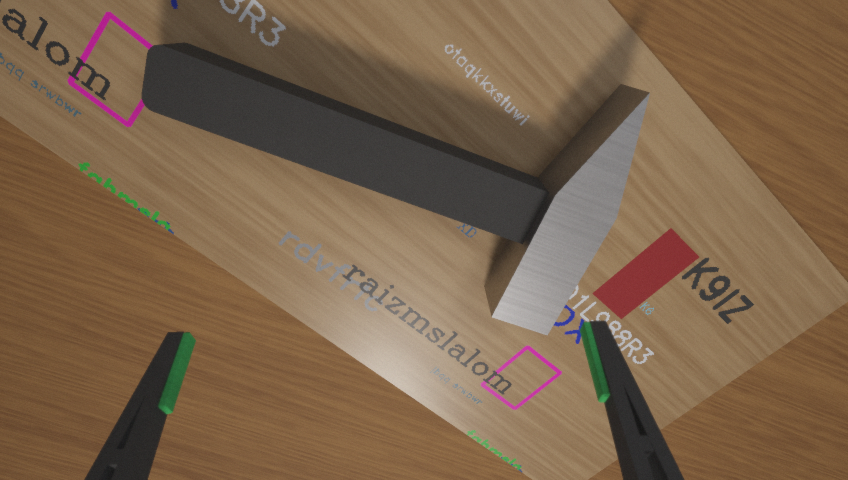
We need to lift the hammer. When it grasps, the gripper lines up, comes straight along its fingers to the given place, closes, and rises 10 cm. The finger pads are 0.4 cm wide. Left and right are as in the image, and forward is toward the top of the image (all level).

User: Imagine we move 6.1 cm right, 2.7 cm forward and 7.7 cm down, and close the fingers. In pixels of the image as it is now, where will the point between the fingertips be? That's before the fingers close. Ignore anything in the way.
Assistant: (563, 144)

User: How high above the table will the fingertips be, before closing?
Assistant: 4.0 cm

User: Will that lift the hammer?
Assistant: No.

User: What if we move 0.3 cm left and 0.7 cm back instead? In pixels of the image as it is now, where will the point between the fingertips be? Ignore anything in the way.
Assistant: (375, 353)

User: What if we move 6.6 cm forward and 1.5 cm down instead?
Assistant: (381, 34)

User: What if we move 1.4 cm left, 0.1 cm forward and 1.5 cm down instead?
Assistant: (336, 294)
